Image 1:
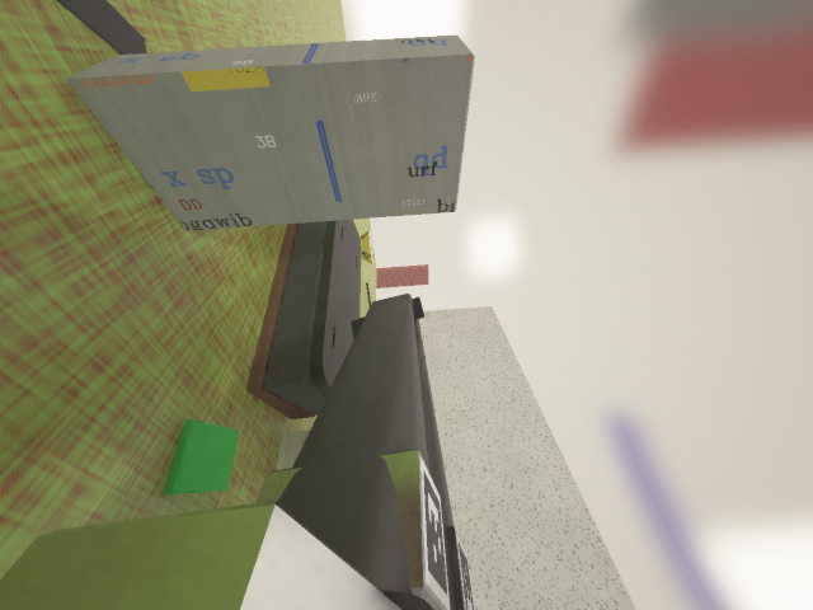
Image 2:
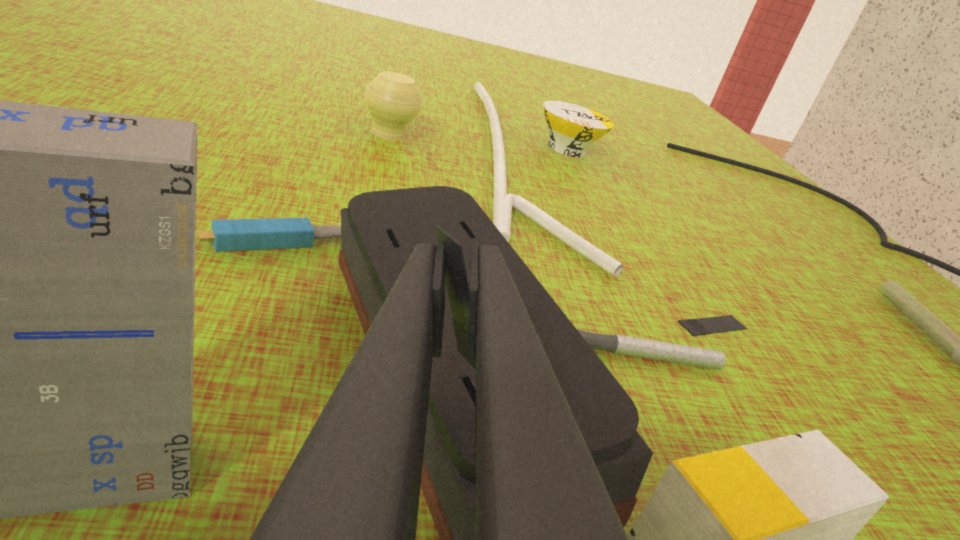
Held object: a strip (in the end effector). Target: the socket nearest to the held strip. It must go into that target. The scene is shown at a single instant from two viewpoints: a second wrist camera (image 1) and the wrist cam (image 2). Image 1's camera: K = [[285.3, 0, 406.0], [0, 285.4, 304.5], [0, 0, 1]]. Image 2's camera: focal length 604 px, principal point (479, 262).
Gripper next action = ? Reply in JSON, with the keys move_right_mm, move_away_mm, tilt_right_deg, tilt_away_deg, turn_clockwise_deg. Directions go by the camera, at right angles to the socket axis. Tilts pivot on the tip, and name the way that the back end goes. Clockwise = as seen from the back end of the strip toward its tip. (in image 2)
{"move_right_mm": 1.6, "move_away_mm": 0.3, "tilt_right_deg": 13, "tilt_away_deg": 2, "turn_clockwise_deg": 9}

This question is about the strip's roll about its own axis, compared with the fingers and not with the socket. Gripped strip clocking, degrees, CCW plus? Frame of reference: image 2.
+32°

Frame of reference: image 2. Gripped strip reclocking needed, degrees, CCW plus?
-32°
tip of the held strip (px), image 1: (352, 331)
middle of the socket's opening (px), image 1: (334, 337)
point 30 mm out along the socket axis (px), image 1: (398, 327)
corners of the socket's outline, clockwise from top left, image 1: (334, 325), (335, 327), (334, 349), (332, 347)
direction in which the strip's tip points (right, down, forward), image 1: [-0.91, 0.33, 0.24]
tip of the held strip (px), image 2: (470, 362)
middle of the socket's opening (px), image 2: (473, 392)
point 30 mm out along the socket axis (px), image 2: (488, 288)
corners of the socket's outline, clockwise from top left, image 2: (461, 376), (468, 375), (486, 408), (478, 410)
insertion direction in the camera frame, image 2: [-0.11, 0.83, 0.55]
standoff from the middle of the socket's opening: 9.4 mm
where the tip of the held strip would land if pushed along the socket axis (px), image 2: (466, 392)
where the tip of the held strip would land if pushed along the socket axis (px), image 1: (332, 334)

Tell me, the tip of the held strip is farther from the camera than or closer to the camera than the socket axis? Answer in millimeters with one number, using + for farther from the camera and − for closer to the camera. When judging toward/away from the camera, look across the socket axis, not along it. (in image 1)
-1.1

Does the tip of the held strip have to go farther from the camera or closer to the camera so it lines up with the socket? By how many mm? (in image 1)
farther, 1.1 mm

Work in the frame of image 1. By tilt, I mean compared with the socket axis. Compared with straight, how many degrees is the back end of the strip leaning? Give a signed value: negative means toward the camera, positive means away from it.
-8°
